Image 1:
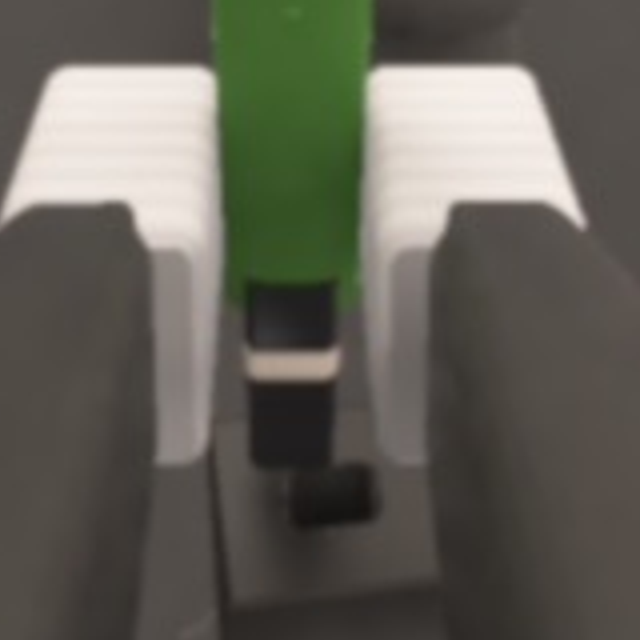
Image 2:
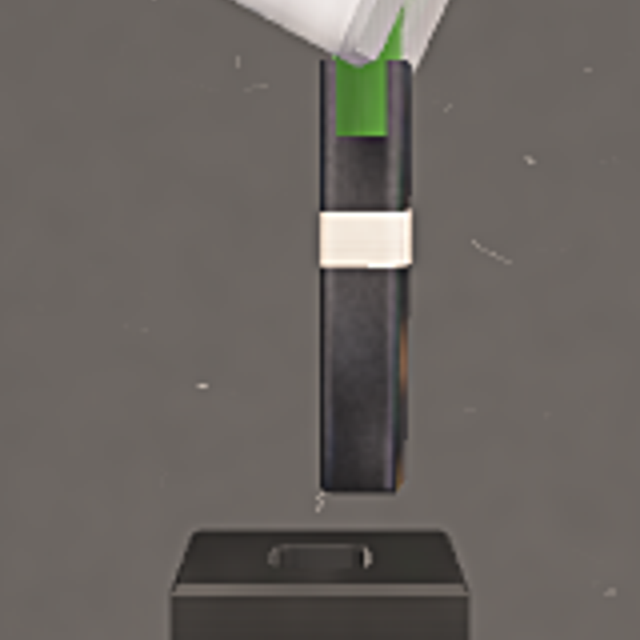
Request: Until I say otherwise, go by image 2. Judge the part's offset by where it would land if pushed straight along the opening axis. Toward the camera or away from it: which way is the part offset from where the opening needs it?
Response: Away
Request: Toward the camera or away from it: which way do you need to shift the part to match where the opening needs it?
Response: Toward
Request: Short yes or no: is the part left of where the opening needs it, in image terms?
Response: No
